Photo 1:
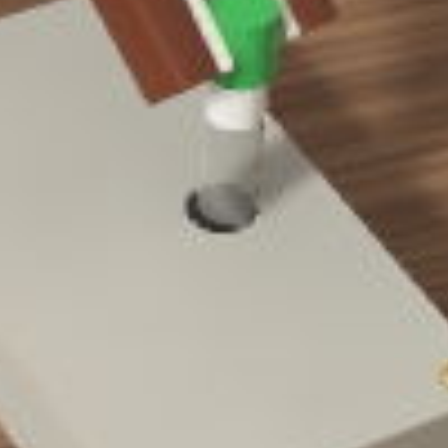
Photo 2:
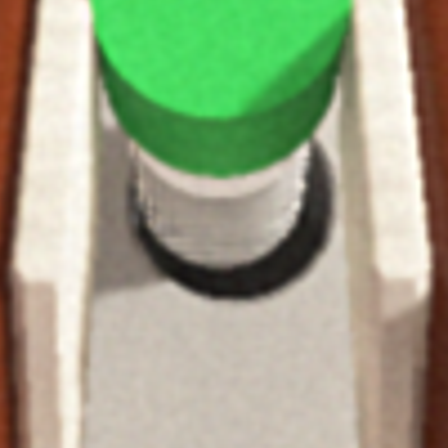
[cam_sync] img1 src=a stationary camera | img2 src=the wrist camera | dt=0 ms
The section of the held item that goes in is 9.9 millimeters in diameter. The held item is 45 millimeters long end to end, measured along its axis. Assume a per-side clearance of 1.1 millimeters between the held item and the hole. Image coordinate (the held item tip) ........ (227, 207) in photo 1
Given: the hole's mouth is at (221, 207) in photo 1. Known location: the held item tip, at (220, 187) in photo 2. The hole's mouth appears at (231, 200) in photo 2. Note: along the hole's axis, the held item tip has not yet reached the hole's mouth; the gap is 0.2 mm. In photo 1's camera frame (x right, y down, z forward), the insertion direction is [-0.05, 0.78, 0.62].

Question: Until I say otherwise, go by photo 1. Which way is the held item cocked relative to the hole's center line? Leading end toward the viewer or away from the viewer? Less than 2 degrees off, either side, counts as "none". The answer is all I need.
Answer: none
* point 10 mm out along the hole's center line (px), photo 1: (225, 164)
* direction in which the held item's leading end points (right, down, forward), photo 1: [-0.04, 0.78, 0.62]
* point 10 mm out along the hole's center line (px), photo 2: (232, 164)
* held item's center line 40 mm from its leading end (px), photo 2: (220, 17)
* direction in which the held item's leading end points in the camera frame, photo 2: [-0.02, 0.31, 0.95]
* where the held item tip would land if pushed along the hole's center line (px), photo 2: (220, 188)
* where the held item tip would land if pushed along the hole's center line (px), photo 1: (227, 208)
